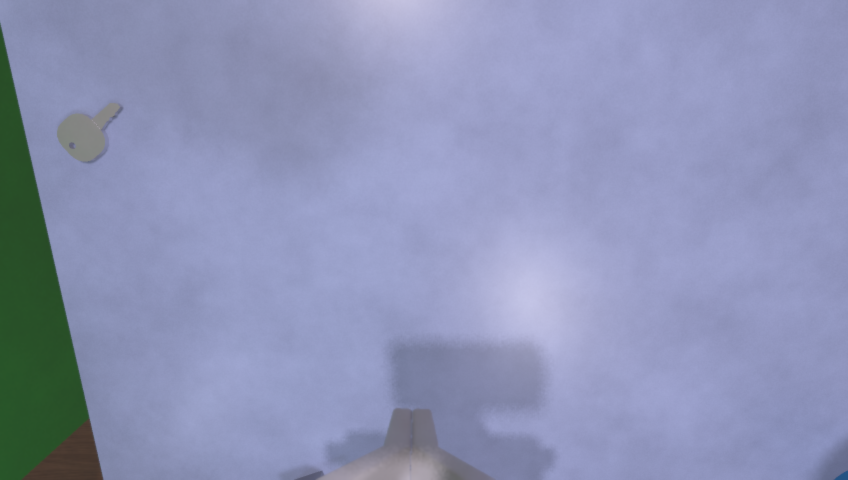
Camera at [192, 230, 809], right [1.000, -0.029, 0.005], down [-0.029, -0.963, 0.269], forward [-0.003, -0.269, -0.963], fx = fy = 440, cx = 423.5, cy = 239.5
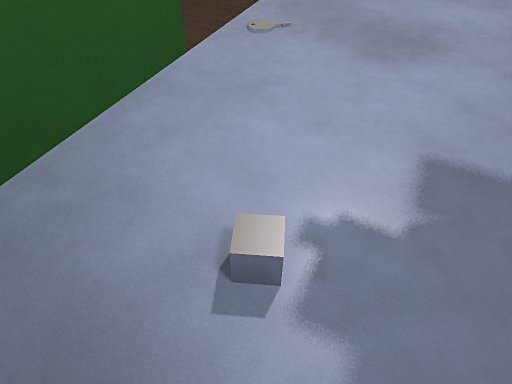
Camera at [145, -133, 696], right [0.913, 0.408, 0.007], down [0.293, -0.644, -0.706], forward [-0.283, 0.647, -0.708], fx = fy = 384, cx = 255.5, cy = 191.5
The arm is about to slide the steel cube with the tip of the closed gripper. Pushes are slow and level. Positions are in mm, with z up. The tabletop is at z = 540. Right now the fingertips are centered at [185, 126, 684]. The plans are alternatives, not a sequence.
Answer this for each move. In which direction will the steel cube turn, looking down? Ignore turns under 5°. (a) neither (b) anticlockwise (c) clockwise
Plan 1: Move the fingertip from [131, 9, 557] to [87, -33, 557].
b
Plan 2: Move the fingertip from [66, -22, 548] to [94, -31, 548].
c
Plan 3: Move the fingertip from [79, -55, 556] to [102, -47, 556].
b
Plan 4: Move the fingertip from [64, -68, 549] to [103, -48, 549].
b
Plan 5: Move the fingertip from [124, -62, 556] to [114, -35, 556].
b
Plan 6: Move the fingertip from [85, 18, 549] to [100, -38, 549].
b
